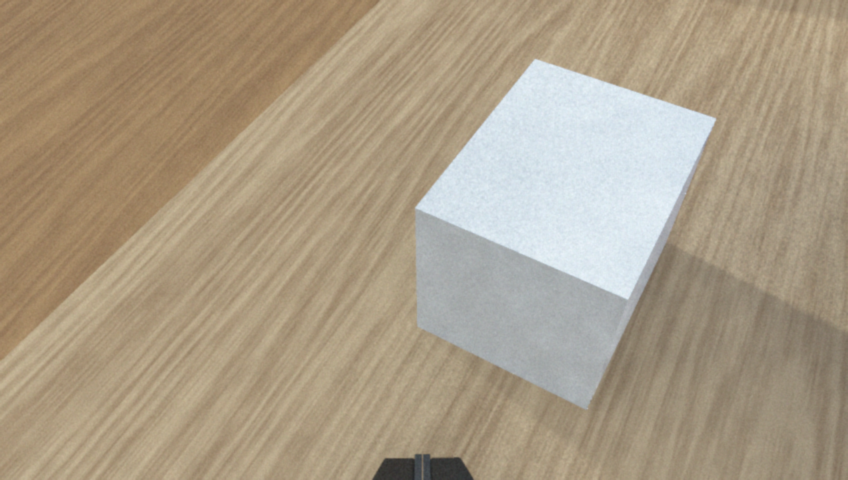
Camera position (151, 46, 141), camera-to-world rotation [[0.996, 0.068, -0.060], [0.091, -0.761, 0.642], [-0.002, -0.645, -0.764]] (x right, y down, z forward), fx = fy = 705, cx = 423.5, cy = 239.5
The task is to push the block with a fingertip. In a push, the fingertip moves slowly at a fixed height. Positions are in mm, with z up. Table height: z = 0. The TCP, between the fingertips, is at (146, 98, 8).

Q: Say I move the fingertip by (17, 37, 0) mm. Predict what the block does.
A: It slides along with almost no turn.
